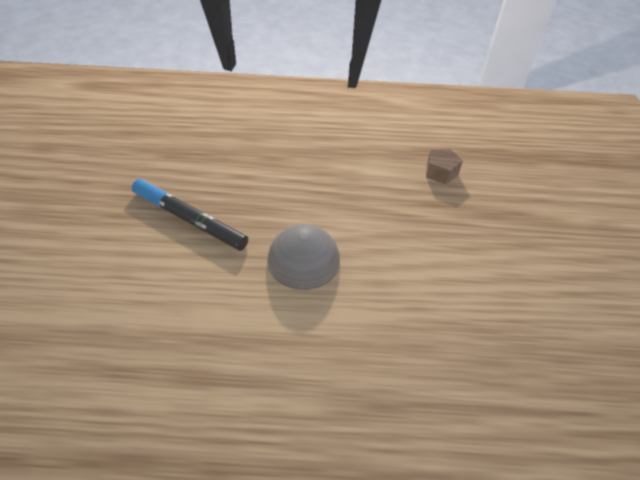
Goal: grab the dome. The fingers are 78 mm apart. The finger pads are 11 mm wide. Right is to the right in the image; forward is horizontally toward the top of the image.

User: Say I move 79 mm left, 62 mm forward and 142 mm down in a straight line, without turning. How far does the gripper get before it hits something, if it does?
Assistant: All the way
